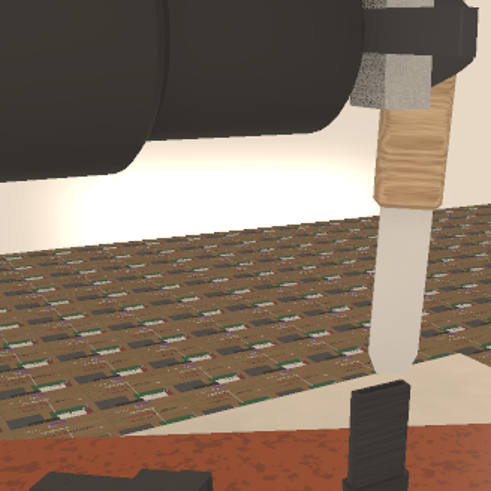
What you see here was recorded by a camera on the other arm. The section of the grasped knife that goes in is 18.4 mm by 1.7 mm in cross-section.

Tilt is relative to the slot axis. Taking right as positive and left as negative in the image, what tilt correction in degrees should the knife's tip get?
2°
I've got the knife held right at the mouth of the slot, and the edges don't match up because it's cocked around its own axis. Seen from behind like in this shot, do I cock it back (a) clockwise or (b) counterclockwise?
b
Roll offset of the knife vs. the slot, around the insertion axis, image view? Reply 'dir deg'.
cw 24
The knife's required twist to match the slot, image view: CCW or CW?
CCW
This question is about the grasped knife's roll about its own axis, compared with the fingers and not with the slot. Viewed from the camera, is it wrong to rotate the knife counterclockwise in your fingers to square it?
No
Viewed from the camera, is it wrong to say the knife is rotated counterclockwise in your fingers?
Yes
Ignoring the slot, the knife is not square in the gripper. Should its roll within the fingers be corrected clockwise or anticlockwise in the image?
Anticlockwise
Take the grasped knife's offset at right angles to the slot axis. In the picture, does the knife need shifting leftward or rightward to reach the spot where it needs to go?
It needs shifting leftward.
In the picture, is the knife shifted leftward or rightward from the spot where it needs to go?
It's shifted rightward.
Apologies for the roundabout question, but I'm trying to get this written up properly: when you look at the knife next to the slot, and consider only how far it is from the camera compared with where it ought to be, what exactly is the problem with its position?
It's too far from the camera
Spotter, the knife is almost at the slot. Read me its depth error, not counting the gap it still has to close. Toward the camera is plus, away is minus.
-2.9 mm
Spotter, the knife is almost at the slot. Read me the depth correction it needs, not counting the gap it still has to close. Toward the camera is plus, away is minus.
+2.9 mm
